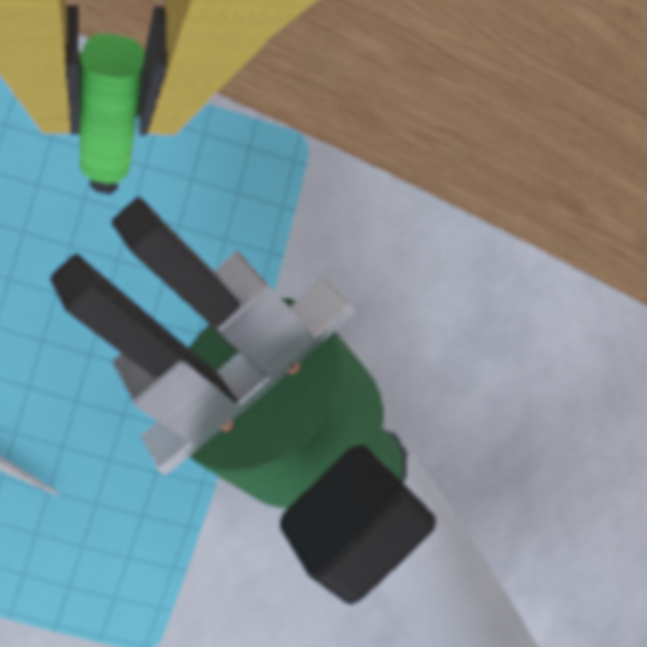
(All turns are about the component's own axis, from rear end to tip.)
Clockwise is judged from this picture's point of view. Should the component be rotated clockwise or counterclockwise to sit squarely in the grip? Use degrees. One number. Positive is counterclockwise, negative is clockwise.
12.4
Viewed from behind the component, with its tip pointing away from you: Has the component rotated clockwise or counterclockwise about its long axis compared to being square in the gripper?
Clockwise
